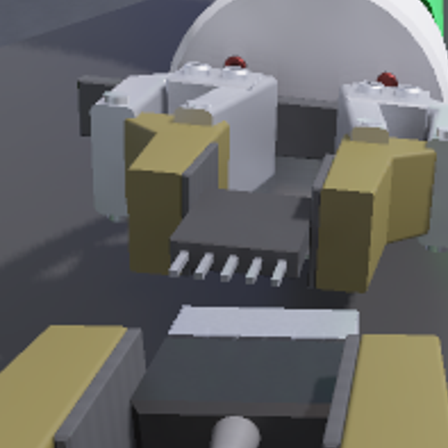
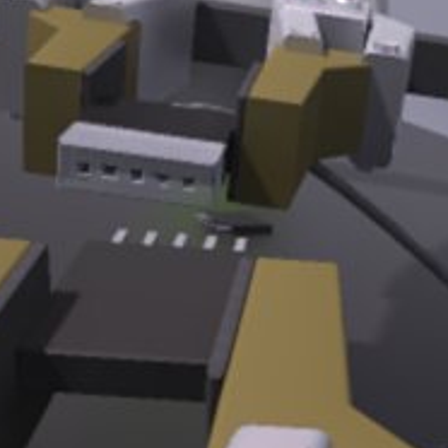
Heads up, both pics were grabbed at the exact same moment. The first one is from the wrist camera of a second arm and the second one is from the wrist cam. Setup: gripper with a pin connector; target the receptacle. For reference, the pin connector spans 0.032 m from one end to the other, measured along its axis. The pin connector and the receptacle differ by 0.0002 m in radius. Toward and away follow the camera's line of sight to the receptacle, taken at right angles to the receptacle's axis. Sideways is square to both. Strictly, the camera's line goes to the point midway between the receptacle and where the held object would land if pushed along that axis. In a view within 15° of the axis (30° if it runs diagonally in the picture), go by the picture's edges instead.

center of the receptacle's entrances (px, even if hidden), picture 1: (272, 332)
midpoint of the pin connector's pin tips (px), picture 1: (224, 278)
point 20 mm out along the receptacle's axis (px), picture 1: (294, 271)
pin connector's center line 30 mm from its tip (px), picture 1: (260, 209)
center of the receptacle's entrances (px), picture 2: (136, 176)
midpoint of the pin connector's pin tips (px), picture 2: (182, 238)
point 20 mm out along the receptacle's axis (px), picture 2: (97, 234)
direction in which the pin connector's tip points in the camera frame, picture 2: [-0.01, -0.38, 0.92]
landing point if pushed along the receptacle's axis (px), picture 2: (205, 187)
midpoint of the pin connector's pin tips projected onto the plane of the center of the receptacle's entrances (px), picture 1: (196, 332)
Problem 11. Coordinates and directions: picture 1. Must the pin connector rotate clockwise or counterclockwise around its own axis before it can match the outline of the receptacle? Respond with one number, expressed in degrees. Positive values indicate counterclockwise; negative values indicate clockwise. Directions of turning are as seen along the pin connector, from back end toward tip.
-4
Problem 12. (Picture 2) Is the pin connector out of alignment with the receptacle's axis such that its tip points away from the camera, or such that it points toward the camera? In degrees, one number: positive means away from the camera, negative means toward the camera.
0
